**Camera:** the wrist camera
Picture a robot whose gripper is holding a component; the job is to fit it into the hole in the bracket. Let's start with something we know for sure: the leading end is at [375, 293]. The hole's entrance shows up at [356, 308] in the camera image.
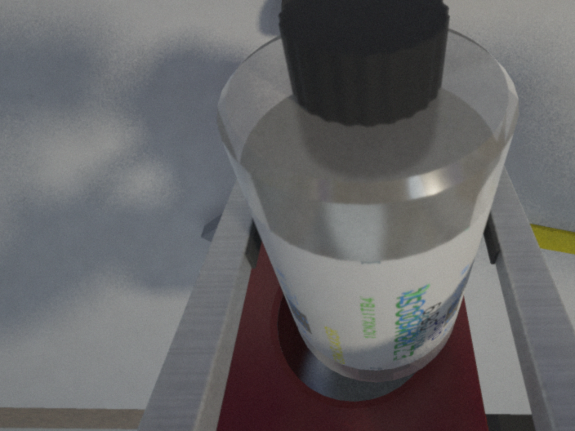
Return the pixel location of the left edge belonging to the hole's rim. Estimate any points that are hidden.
[276, 316]
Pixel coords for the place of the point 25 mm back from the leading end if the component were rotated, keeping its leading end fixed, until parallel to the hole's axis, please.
[373, 252]
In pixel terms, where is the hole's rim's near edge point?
[362, 399]
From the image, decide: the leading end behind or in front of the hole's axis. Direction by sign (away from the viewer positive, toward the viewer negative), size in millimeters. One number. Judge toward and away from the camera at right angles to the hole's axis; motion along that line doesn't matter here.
+0.5
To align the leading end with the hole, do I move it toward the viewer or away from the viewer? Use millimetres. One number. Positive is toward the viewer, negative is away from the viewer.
+0.5
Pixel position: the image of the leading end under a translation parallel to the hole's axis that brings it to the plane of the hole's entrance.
[375, 304]
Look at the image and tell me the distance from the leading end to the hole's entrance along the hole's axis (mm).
8.5
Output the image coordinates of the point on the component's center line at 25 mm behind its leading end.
[373, 252]
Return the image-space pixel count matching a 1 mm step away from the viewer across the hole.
3.0
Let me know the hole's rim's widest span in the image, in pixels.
163
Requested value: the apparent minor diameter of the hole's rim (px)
156
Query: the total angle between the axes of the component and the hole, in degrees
0
